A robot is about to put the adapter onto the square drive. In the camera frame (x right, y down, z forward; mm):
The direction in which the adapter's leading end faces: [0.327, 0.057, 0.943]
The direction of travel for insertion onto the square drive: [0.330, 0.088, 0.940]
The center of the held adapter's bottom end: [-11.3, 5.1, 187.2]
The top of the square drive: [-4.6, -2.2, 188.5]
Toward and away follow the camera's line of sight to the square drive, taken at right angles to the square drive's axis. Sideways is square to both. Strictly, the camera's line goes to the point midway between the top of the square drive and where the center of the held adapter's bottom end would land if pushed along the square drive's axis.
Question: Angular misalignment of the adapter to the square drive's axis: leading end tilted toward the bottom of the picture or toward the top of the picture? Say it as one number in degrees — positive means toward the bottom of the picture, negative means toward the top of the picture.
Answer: -2
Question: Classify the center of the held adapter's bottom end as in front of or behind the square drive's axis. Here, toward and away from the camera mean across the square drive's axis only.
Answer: Behind
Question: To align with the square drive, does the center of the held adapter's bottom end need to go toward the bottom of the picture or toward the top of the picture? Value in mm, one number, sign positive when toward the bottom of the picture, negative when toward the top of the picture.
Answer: -9
